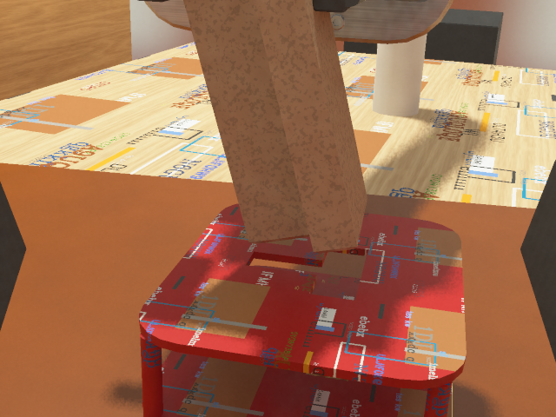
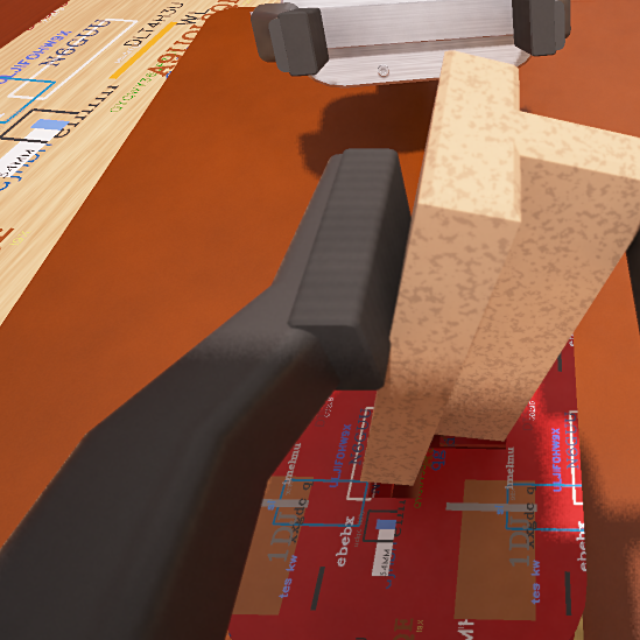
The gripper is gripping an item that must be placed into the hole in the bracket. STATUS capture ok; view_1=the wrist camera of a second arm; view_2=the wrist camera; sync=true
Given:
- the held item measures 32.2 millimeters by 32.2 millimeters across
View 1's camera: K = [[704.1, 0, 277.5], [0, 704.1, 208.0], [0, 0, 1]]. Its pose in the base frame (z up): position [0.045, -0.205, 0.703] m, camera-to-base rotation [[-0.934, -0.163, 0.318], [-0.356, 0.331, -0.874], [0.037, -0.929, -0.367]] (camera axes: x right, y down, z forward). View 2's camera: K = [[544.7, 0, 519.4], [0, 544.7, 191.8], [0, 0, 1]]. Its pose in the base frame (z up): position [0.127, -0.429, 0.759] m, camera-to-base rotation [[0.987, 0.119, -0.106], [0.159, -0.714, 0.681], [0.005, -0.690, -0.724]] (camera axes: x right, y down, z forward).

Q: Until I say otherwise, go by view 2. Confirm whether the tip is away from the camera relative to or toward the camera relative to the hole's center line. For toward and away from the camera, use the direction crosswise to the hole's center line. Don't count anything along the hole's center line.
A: toward
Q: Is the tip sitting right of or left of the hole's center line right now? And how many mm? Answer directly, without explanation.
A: left, 0.3 mm
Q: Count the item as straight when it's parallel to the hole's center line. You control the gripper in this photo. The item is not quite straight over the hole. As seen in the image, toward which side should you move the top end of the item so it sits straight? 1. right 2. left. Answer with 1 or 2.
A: 2
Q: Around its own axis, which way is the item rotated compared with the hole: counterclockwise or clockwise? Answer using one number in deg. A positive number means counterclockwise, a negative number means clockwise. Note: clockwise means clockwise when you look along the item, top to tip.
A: 1
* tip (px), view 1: [307, 232]
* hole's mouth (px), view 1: [305, 265]
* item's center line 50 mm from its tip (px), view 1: [265, 58]
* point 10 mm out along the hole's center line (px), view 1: [306, 233]
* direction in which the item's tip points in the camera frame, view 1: [0.23, 0.91, 0.34]
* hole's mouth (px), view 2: [443, 428]
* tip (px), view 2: [439, 417]
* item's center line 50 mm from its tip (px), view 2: [485, 305]
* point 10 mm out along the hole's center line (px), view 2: [439, 413]
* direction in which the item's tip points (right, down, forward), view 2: [-0.27, 0.69, 0.67]
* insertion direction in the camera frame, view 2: [-0.01, 0.69, 0.72]
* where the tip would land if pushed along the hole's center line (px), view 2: [443, 432]
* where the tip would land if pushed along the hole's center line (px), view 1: [305, 264]
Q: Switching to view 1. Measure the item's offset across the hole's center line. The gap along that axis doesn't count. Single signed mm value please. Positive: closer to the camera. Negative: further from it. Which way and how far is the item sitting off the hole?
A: -1.0
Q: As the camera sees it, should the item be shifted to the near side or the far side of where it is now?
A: the near side
